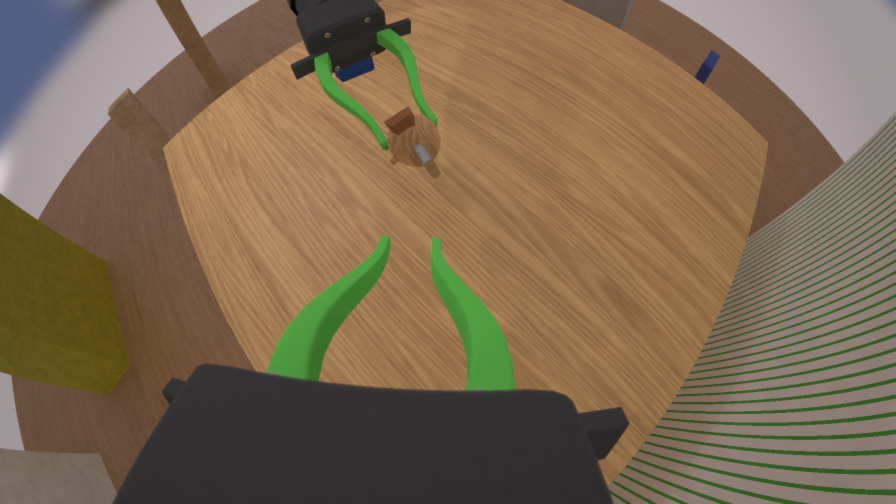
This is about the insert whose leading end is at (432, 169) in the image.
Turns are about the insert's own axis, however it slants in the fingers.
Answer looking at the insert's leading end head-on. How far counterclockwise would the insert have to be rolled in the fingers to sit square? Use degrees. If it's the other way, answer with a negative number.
-16

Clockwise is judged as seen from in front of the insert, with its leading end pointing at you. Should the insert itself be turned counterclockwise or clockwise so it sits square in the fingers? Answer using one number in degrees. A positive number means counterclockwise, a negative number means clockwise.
-16

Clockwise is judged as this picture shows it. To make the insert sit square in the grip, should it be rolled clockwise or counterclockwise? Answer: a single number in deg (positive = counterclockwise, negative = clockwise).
-16

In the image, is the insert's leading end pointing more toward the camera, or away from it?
Toward

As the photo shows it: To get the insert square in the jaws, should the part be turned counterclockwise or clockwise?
Clockwise
